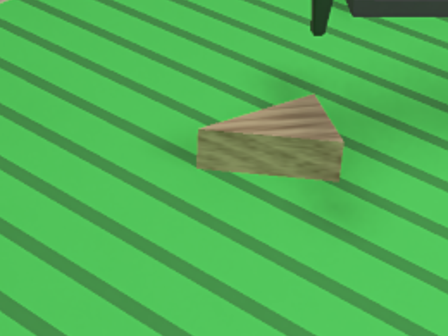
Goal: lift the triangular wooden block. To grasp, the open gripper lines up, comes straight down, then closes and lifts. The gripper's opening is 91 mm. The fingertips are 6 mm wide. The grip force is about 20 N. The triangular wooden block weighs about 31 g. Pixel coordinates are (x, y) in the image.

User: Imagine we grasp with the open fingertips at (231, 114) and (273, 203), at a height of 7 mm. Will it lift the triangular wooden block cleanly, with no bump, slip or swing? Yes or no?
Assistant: Yes
